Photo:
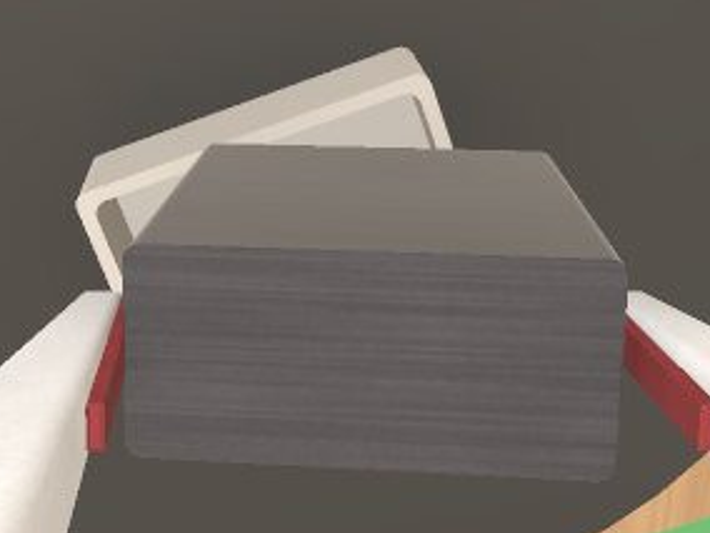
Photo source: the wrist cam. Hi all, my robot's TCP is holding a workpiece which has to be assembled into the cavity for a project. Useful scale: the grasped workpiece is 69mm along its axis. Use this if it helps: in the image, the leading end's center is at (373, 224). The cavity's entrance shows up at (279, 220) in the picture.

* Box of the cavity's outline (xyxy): [91, 89, 466, 344]
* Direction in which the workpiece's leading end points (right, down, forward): [0.11, -0.19, 0.97]
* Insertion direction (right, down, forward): [0.00, -0.29, 0.96]
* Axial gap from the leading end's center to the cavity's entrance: 0.0044 m
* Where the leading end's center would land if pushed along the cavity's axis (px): (370, 216)
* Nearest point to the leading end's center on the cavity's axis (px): (280, 229)
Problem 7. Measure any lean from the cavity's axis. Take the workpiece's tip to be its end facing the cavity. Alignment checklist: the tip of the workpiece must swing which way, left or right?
left
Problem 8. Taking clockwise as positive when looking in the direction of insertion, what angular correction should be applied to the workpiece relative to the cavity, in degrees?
-20°
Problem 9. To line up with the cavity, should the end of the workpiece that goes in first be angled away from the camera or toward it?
toward
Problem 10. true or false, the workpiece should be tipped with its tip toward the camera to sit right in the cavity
true
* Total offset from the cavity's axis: 0.0158 m
